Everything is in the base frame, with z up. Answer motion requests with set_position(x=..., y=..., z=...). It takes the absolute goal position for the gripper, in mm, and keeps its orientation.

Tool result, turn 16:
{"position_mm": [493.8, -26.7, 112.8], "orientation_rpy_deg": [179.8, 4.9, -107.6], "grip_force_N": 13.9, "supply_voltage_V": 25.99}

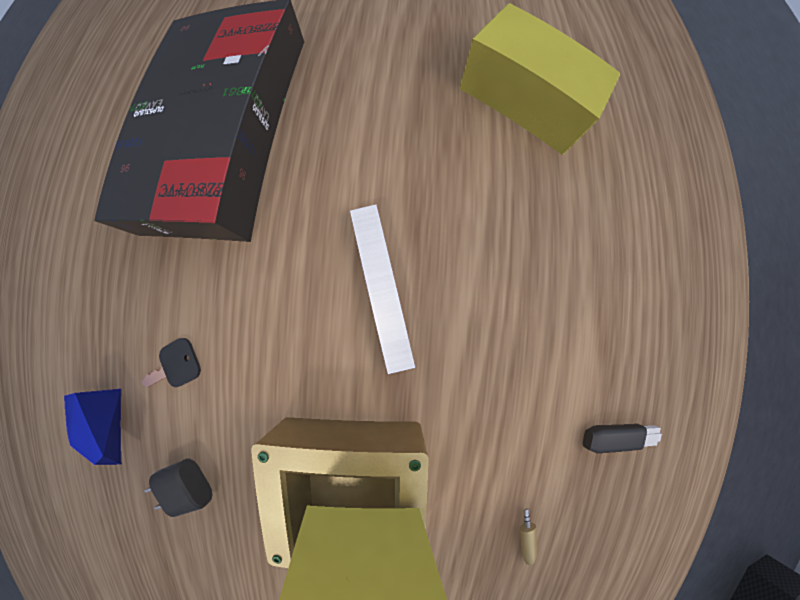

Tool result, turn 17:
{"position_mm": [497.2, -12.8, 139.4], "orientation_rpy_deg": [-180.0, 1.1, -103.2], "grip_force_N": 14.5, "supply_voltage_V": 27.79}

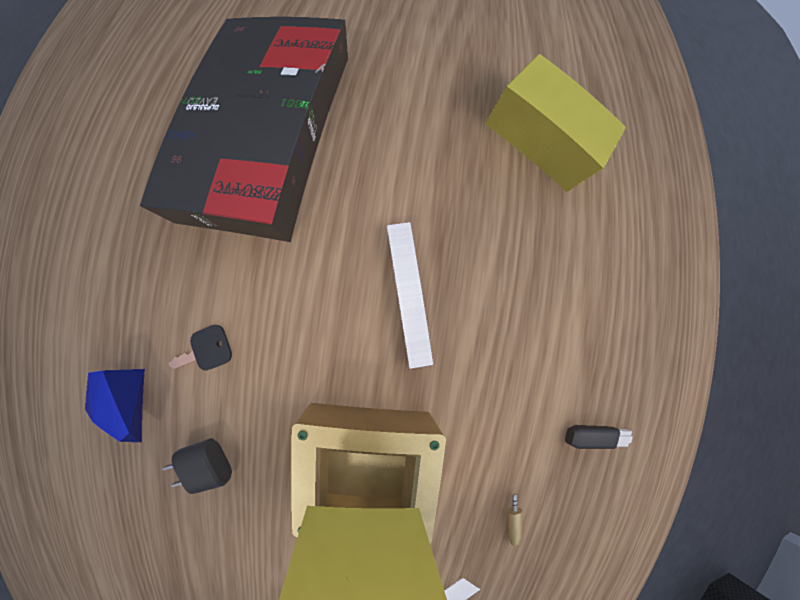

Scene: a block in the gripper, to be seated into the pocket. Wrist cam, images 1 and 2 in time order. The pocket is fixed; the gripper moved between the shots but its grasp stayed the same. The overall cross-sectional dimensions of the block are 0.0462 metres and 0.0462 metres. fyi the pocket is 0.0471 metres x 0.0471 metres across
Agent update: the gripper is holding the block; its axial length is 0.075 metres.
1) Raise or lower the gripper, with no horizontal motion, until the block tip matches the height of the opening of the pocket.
set_position(x=497.2, y=-12.8, z=108.6)
